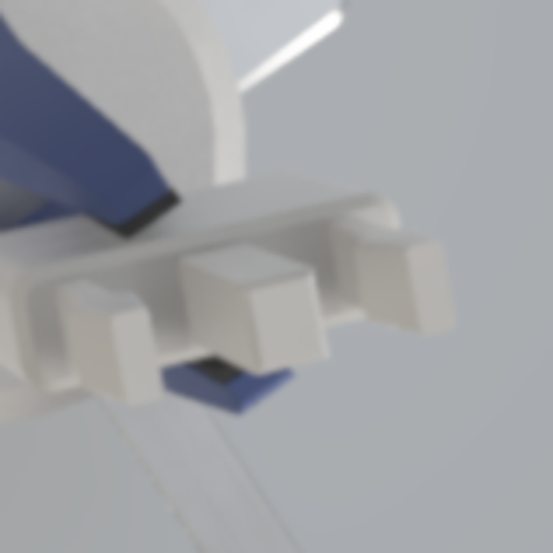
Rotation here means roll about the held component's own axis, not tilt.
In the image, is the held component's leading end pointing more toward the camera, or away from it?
toward

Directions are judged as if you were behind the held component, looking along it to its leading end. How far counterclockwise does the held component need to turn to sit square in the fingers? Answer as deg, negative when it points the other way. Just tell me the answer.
-23
